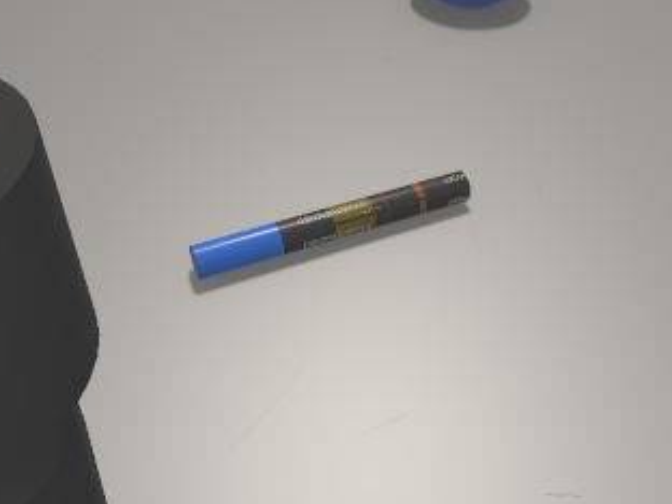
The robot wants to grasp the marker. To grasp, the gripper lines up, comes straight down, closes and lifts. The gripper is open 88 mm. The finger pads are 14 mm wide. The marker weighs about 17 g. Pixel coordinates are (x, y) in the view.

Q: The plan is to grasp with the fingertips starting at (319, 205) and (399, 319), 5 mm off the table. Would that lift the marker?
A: Yes.
